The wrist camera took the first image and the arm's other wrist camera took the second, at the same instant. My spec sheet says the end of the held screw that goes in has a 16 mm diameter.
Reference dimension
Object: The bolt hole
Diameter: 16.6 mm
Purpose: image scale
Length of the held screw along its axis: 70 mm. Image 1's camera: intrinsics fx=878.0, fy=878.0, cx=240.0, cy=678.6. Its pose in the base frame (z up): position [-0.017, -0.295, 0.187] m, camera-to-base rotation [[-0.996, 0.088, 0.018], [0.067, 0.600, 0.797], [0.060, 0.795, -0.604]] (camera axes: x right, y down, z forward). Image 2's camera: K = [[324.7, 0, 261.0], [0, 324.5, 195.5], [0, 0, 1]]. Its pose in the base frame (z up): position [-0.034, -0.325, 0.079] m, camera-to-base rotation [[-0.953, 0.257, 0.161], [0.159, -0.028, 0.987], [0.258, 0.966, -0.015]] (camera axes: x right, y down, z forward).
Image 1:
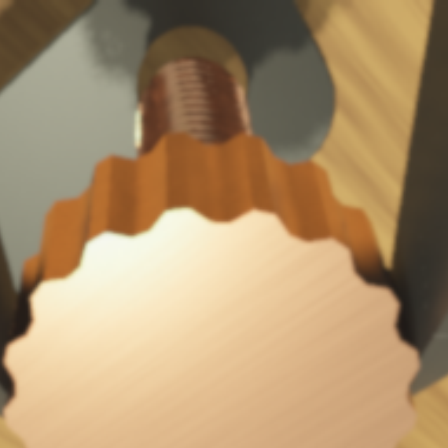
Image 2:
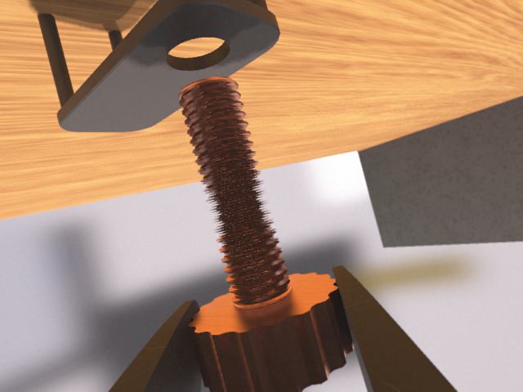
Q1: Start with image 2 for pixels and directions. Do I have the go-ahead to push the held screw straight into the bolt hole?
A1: Yes. It's lined up and straight, so guide it straight in.
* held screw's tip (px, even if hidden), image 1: x=193, y=118
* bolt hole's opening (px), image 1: x=192, y=93
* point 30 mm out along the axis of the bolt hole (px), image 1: x=198, y=185
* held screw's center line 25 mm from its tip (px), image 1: x=199, y=199
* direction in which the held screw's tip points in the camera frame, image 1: [-0.06, -0.79, 0.61]
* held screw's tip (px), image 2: x=207, y=89
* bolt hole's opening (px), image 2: x=198, y=55
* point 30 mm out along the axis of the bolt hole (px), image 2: x=228, y=167
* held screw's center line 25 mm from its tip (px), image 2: x=232, y=183
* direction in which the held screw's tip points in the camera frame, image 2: [-0.26, -0.97, 0.02]
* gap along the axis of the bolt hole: 0.9 cm
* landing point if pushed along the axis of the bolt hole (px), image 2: x=198, y=55
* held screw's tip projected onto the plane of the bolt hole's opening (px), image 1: x=192, y=93
